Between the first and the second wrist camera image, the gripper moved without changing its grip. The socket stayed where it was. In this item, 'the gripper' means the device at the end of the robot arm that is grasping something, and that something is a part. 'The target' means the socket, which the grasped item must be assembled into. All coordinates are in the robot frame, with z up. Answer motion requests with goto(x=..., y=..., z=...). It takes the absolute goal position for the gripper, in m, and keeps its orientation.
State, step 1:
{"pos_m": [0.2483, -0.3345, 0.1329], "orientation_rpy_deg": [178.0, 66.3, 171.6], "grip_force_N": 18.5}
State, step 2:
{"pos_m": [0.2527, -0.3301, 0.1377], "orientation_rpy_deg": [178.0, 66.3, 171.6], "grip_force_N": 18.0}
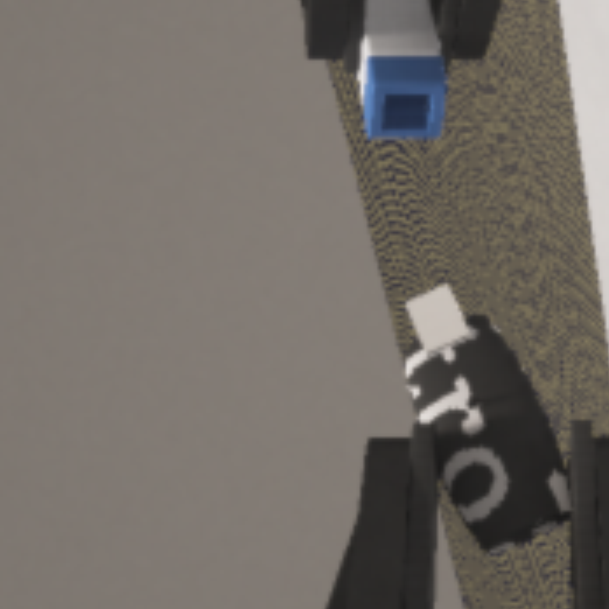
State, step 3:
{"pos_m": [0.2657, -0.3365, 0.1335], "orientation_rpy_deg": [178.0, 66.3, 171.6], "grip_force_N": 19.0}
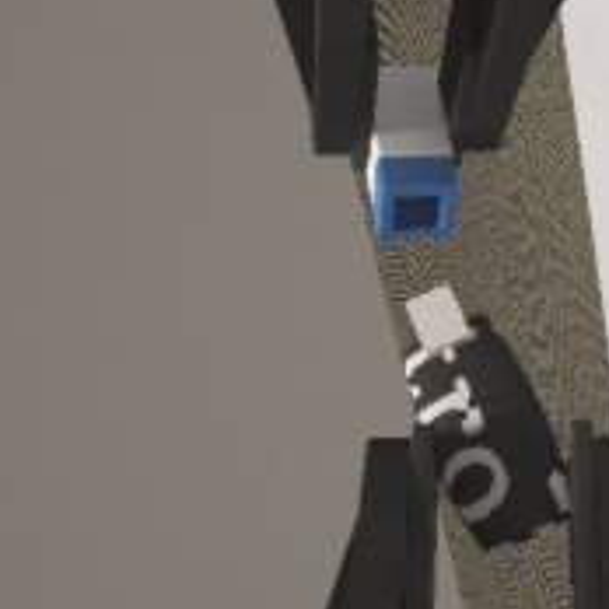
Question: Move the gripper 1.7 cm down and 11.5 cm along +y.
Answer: goto(x=0.2657, y=-0.2215, z=0.1165)
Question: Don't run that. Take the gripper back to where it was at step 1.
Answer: goto(x=0.2483, y=-0.3345, z=0.1329)
